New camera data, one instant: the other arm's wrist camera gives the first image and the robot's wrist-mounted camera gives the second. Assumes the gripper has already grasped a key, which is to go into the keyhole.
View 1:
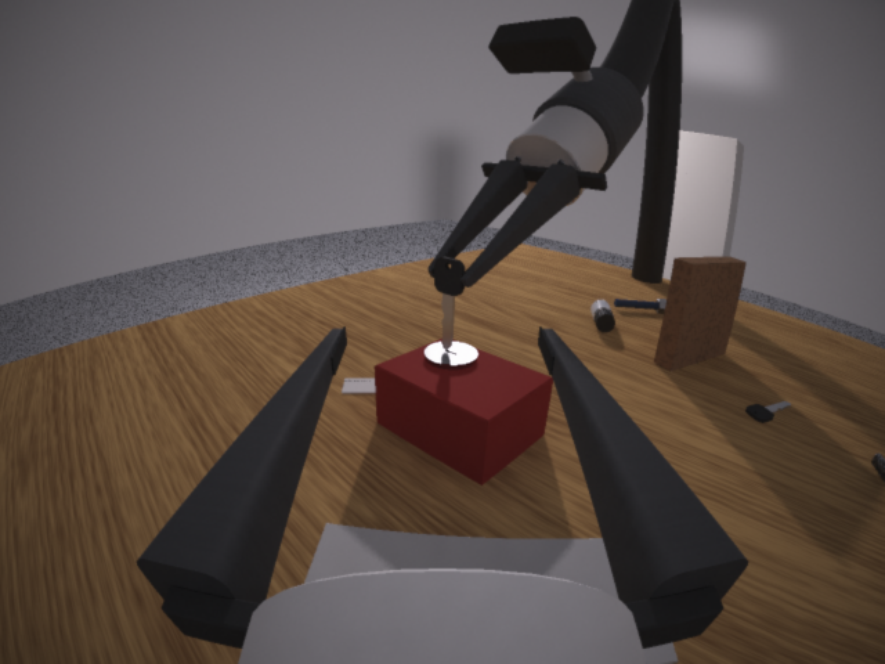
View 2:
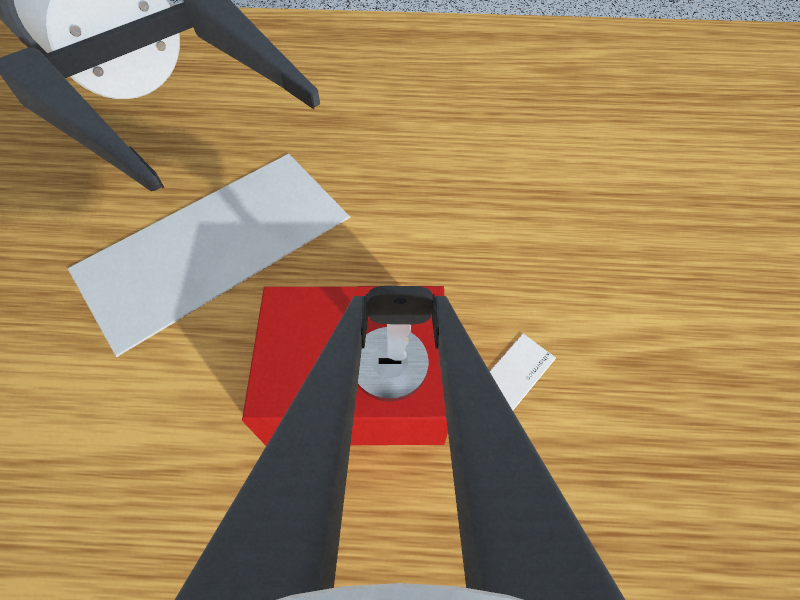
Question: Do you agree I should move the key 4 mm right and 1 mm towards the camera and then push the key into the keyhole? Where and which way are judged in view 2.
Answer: Not yet. That move goes the wrong way. Shift the key 4 mm left and 1 mm towards the camera. Then push it straight in.
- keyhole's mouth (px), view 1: [451, 352]
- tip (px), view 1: [445, 349]
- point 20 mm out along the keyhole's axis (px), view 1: [452, 320]
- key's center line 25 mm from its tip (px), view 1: [447, 308]
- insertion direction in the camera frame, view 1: [-0.03, 0.92, 0.38]
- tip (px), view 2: [398, 358]
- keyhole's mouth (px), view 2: [389, 361]
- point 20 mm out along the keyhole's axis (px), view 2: [388, 339]
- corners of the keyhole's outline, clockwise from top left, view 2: [378, 358], [401, 358], [401, 364], [378, 364]
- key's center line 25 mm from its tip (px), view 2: [399, 331]
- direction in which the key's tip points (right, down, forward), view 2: [-0.01, 0.49, 0.87]
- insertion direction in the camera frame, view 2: [0.00, 0.51, 0.86]
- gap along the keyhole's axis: 1 mm
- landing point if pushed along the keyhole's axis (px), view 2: [398, 359]
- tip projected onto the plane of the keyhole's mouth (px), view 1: [445, 351]
